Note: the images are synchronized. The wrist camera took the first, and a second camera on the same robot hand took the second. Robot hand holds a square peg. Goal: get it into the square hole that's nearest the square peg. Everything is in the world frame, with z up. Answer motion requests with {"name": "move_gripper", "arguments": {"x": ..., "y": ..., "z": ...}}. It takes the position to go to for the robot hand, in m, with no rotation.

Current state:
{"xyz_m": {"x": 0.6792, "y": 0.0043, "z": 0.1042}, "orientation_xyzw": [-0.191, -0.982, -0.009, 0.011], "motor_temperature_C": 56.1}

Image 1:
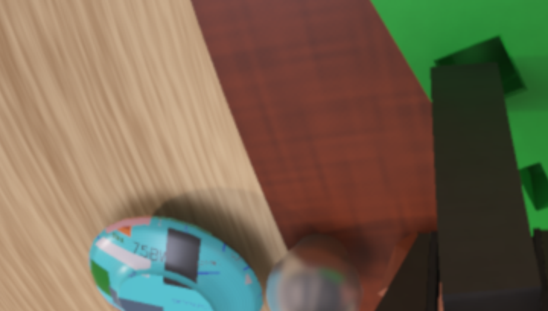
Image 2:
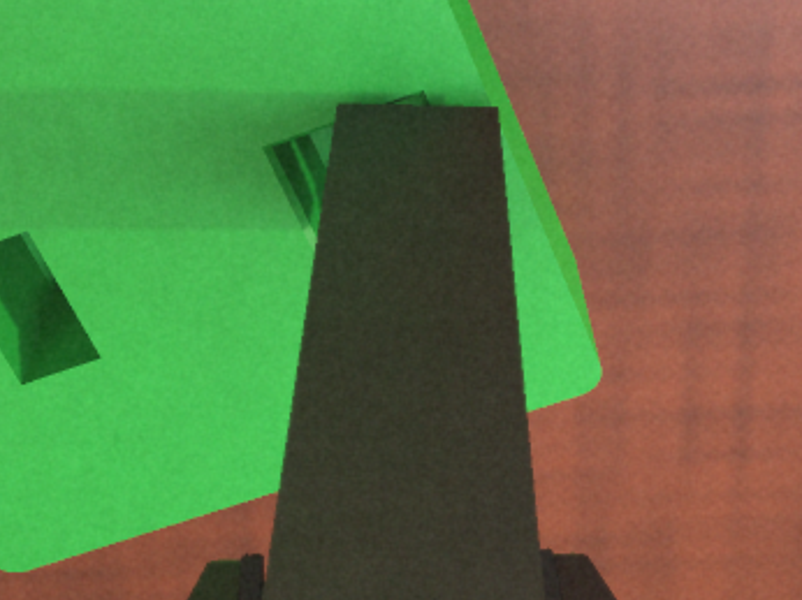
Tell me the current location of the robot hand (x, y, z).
{"x": 0.6792, "y": 0.0043, "z": 0.1042}
